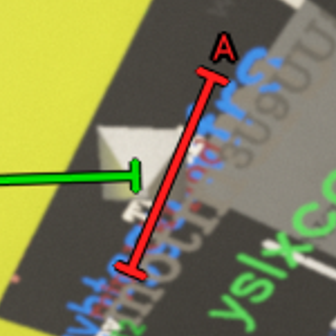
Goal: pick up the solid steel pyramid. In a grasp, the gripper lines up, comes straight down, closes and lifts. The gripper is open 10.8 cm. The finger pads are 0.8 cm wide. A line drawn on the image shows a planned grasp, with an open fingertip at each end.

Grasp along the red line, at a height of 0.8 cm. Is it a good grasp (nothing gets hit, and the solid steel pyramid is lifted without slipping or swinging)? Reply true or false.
false
